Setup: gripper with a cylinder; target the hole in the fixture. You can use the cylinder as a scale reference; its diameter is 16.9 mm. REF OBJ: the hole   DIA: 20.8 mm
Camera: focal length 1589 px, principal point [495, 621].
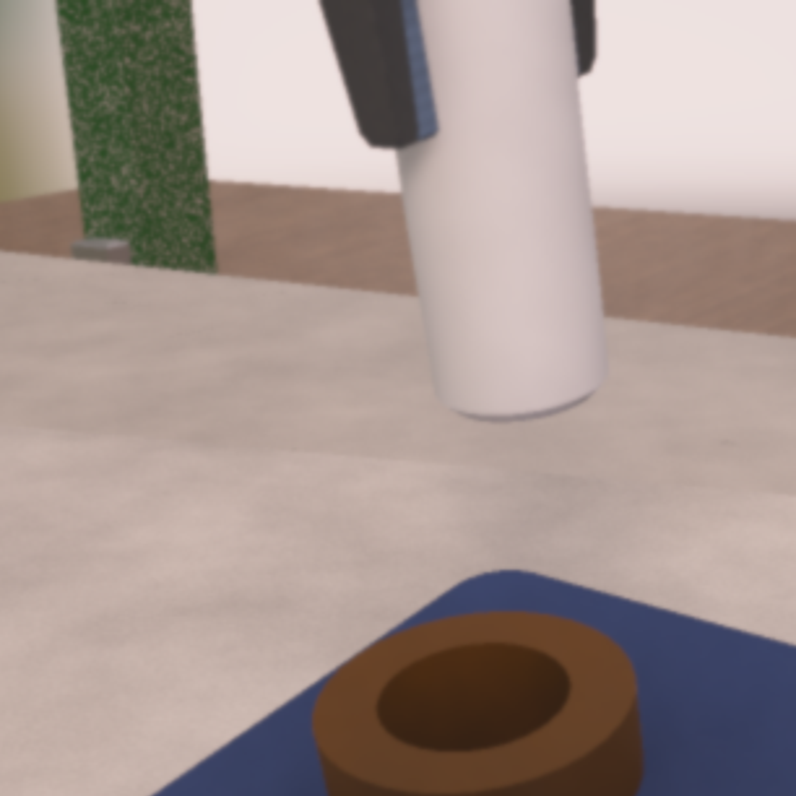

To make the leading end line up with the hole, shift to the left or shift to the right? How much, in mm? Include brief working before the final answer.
Leading end at [523, 392], hole at [473, 694]
Gap along the axis ≈ 32.6 mm
Pushed straight in, it lands at [560, 675]
Its miss has a component of 88.9 px to the right
Scale that way ≈ 9.4 px/mm
Offset = 88.9 / 9.4 = 9.5 mm
Answer: Left, 9.5 mm
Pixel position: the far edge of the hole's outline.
[468, 644]
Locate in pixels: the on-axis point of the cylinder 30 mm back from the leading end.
[479, 71]
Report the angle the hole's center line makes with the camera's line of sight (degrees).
57 deg
